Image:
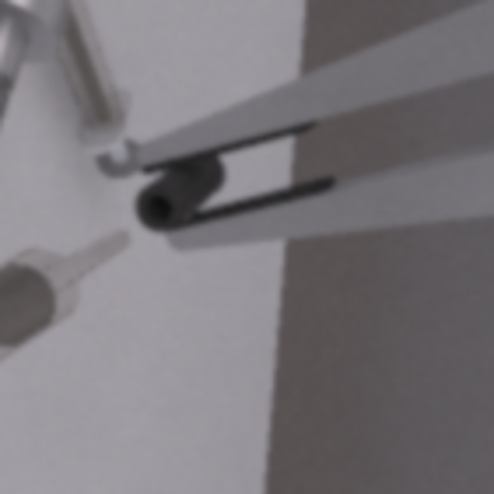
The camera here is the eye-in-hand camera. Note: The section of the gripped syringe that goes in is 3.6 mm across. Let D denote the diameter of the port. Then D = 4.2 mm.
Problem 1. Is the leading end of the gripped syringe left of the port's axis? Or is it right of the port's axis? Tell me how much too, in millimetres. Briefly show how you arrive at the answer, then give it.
Tip at (121, 238), port at (158, 209)
Gap along the axis ≈ 0.3 mm
Pushed straight in, it lands at (122, 237)
Its miss has a component of 39.4 px left
Scale that way ≈ 6.78 px/mm
Offset = 39.4 / 6.78 = 5.8 mm
Final answer: 5.8 mm left
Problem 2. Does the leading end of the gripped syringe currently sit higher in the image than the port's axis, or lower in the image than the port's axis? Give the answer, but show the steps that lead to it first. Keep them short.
Tip at (121, 238), port at (158, 209)
Gap along the axis ≈ 0.3 mm
Pushed straight in, it lands at (122, 237)
Its miss has a component of 29.4 px down in the image
Scale that way ≈ 6.76 px/mm
Offset = 29.4 / 6.76 = 4.3 mm
Final answer: lower
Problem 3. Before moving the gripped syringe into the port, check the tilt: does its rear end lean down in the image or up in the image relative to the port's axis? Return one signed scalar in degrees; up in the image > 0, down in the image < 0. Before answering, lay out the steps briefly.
Tip at (121, 238)
30 mm back along its center line: (25, 296)
If it were straight, that would be at (49, 296)
The difference has a component of 0.4 px down in the image
At about 7.59 px/mm, that's 0.4 / 7.59 = 0.1 mm
Its rear end leans asin(0.1 / 30) = 0° that way
Final answer: 0
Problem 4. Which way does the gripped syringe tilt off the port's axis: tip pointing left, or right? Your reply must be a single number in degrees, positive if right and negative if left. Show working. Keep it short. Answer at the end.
Tip at (121, 238)
30 mm back along its center line: (25, 296)
If it were straight, that would be at (49, 296)
The difference has a component of 24.4 px left
At about 7.7 px/mm, that's 24.4 / 7.7 = 3.2 mm
Its rear end leans asin(3.2 / 30) = 6° that way, so its tip points right
Final answer: 6
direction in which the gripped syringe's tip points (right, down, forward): [0.16, -0.34, 0.93]
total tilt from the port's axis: 6 degrees
